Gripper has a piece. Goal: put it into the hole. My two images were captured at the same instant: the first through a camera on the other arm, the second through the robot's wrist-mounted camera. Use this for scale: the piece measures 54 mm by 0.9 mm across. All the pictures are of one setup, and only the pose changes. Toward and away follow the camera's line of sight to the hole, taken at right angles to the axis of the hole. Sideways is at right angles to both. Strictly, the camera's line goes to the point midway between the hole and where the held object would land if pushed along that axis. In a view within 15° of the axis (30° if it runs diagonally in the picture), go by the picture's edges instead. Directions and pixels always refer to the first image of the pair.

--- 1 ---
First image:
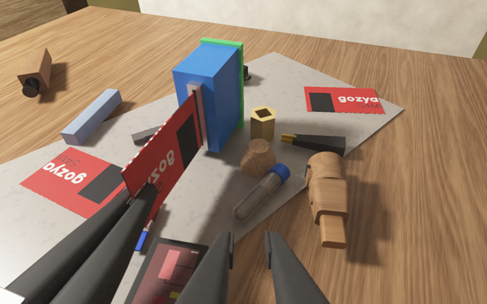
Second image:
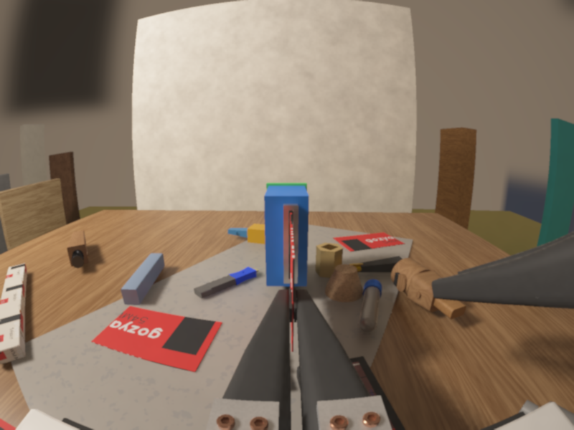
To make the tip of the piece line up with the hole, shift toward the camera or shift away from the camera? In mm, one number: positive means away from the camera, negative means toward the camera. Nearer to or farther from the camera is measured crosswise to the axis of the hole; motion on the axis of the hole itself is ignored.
0
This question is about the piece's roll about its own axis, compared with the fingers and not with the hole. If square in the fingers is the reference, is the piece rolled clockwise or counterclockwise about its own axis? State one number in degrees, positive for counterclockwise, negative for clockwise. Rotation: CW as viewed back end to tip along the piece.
0.0
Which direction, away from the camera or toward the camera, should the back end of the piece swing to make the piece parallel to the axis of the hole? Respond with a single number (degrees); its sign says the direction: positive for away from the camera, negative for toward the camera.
0.0
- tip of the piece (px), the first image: (197, 121)
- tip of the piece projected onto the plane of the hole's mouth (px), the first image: (198, 120)

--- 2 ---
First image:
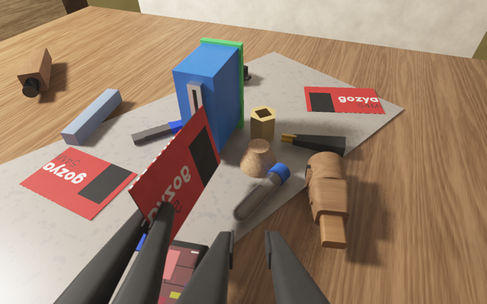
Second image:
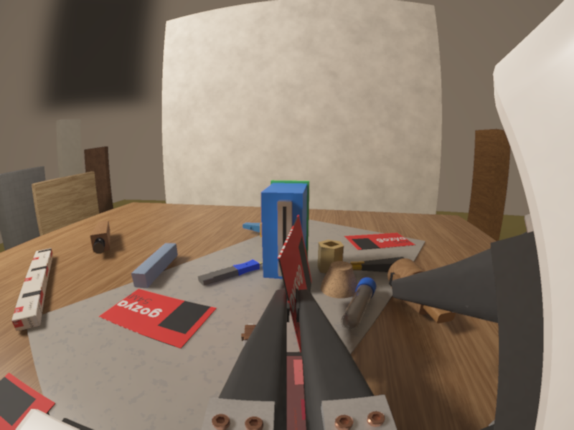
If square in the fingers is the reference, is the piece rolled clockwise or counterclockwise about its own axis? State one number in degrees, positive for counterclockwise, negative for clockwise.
11.7
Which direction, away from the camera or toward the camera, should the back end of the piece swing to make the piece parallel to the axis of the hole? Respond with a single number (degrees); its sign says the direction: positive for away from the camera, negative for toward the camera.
1.0
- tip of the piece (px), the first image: (212, 135)
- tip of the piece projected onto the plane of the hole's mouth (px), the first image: (218, 126)

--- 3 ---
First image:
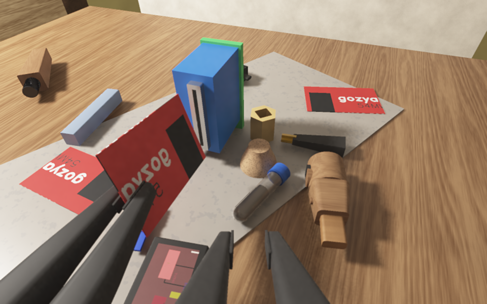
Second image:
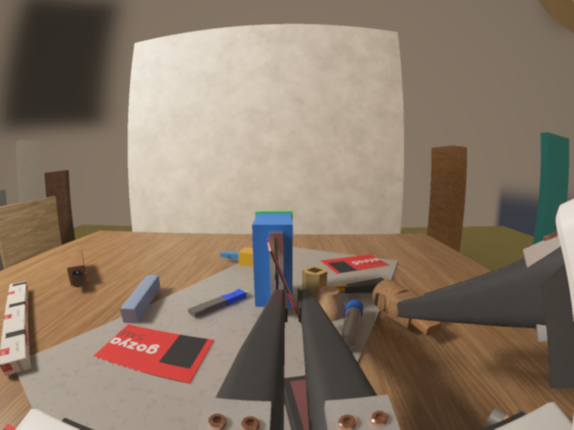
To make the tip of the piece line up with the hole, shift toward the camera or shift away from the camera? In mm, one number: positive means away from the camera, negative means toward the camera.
7
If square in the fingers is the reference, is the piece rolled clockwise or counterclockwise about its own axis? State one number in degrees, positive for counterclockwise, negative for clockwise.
22.5
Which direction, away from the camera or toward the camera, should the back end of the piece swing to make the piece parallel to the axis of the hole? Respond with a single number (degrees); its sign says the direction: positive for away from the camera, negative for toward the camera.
11.1
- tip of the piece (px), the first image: (192, 127)
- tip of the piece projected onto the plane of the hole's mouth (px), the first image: (201, 115)

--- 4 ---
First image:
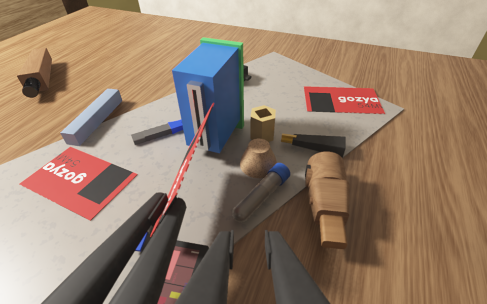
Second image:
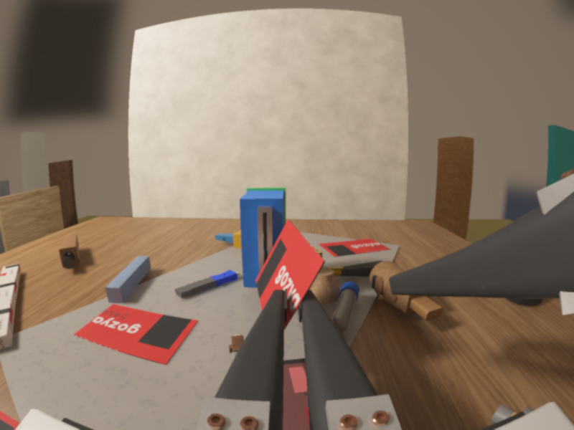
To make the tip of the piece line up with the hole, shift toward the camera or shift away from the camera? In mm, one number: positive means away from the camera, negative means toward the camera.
3
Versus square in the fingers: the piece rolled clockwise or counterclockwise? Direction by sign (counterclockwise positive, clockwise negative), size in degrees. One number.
-28.2
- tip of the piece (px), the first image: (200, 126)
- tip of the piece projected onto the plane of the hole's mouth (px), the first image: (204, 121)
